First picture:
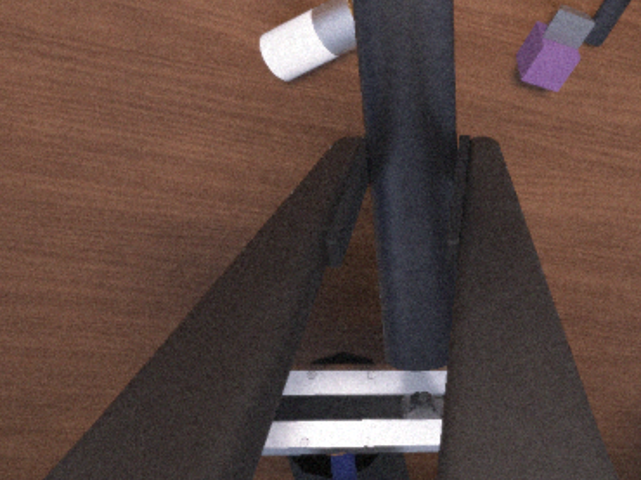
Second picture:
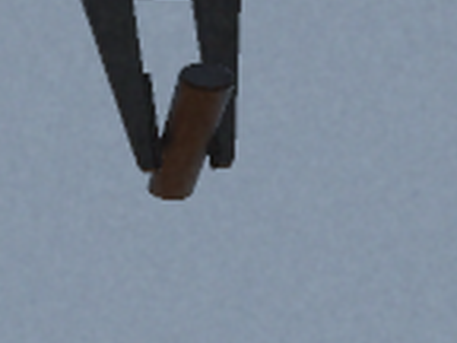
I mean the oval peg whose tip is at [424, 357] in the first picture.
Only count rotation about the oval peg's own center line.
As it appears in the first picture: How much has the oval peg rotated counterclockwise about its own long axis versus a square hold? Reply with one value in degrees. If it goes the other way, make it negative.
7.5

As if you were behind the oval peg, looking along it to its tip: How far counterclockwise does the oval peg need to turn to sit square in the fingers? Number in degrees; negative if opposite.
-7.5

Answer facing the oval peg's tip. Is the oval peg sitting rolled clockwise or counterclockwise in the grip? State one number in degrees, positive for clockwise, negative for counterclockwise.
7.5

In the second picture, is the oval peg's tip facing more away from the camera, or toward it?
toward

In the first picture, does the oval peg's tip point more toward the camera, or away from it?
away

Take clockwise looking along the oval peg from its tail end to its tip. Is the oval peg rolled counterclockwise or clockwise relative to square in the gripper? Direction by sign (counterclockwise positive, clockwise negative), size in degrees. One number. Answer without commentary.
7.5
